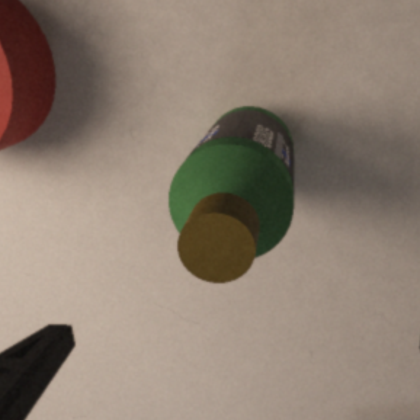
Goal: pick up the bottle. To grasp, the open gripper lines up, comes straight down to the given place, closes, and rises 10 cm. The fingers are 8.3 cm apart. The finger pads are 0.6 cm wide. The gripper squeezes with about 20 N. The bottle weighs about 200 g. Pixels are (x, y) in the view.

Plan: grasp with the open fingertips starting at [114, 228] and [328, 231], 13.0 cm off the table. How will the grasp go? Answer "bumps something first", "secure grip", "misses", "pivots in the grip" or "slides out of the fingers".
secure grip
